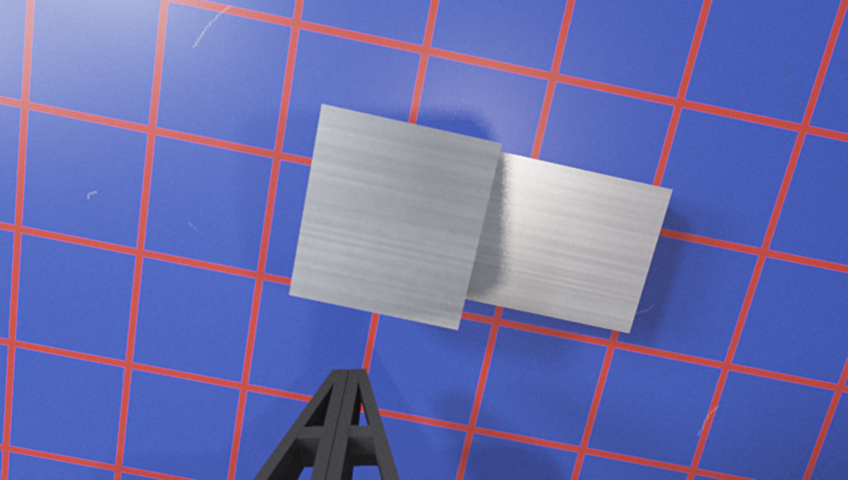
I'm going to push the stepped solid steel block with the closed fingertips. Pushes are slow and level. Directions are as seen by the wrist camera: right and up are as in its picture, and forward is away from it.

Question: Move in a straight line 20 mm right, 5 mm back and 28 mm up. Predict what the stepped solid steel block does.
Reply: It slides along with almost no turn.

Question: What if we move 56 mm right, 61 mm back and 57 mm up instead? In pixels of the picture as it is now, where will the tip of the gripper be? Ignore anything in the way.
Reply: (785, 23)

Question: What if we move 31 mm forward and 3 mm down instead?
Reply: (366, 356)
